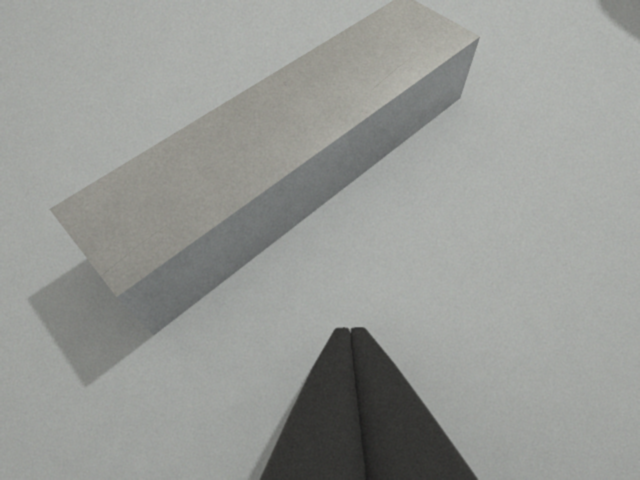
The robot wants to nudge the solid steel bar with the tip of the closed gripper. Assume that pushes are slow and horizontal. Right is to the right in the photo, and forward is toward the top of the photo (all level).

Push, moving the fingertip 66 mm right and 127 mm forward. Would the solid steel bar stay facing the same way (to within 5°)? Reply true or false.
true

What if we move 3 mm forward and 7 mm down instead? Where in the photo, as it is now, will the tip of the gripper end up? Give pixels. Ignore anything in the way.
(348, 338)

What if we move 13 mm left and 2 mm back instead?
(295, 348)
